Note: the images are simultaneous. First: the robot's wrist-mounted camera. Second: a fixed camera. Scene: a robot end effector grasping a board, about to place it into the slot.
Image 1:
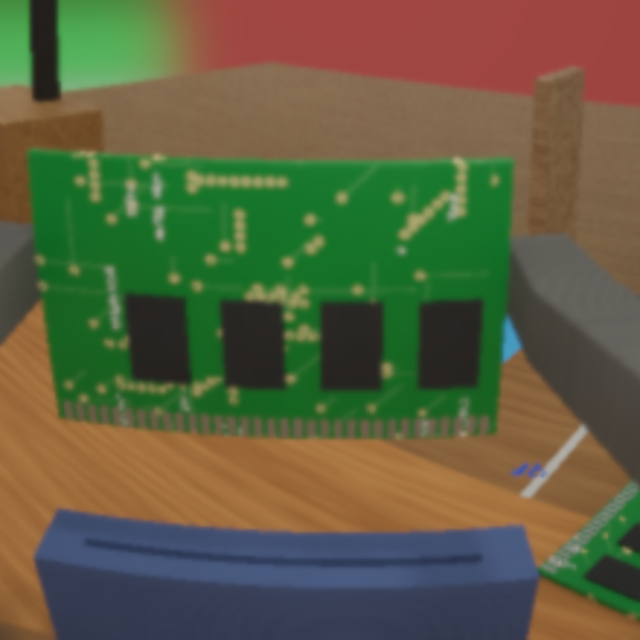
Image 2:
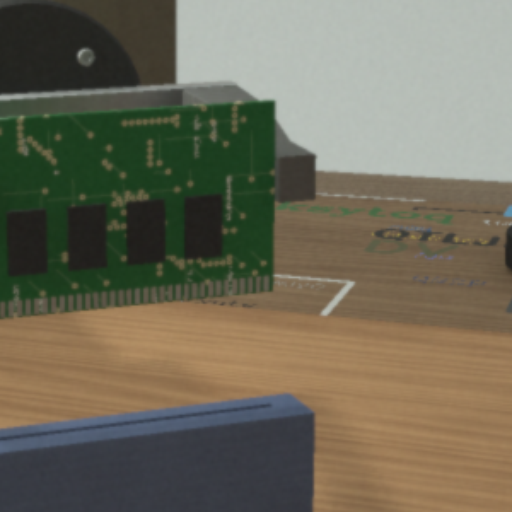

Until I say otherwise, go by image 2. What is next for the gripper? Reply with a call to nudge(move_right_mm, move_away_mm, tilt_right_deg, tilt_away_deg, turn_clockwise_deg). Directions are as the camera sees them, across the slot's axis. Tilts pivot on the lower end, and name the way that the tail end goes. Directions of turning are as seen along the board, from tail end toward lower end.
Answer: nudge(0.1, -0.2, 0, 0, 0)
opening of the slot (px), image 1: [279, 561]
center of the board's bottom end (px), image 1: [272, 436]
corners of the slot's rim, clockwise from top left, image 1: [90, 538], [476, 554], [478, 562], [87, 546]
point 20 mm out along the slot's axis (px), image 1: [274, 477]
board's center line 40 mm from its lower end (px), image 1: [264, 198]
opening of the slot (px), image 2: [137, 421]
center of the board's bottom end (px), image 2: [136, 304]
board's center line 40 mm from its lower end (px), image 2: [134, 133]
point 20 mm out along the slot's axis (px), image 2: [136, 340]
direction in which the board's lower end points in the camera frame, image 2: [0.02, 0.97, 0.24]
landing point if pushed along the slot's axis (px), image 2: [137, 421]
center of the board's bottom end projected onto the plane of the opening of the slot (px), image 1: [279, 562]
